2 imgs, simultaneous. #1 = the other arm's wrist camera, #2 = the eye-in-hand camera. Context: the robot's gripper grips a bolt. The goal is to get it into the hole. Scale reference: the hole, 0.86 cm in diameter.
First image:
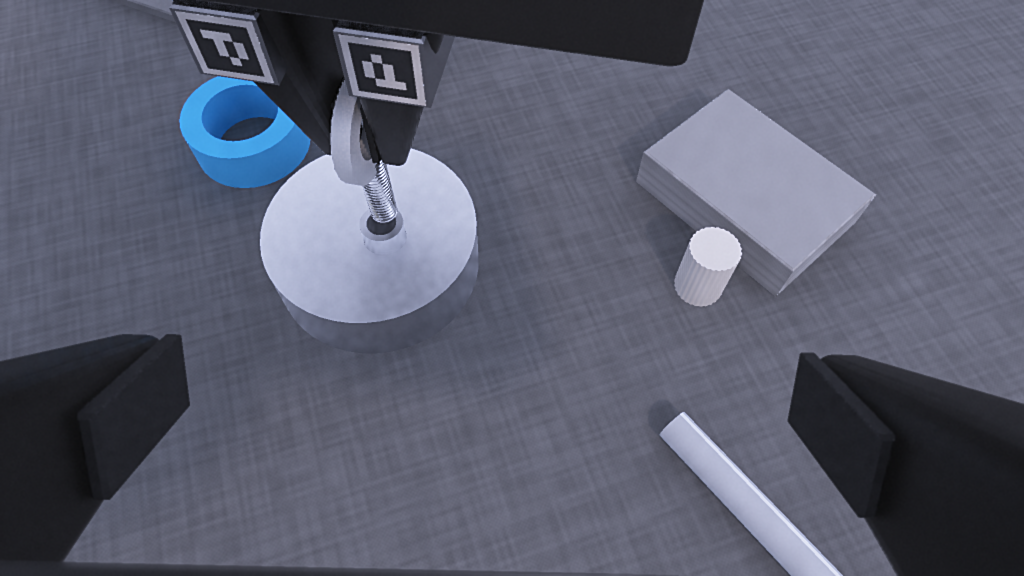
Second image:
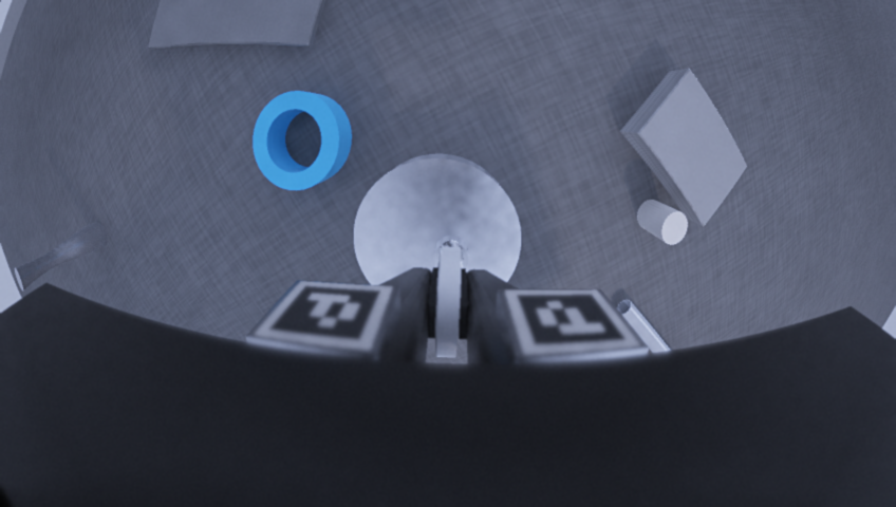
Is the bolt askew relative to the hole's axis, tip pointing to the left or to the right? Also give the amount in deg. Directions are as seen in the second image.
1 deg right
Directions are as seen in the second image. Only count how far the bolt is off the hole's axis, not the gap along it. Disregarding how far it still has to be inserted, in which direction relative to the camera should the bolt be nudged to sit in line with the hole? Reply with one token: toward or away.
away
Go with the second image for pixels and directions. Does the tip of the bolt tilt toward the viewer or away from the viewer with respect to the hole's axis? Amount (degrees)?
0 deg
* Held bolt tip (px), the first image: [384, 212]
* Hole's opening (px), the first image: [381, 222]
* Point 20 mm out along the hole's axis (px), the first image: [369, 179]
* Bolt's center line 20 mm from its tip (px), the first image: [372, 168]
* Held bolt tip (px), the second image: [451, 250]
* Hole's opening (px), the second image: [451, 259]
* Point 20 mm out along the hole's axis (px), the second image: [450, 285]
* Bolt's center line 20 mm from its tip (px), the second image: [449, 275]
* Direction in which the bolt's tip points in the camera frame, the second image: [0.00, -0.35, 0.94]
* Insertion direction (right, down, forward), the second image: [-0.01, -0.35, 0.94]
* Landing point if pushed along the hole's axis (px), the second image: [451, 249]
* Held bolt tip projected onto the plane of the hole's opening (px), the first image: [384, 212]
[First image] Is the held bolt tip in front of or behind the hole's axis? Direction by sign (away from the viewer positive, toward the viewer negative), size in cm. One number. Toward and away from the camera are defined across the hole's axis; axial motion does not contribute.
+0.32
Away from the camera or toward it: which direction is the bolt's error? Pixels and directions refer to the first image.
Away from the camera.
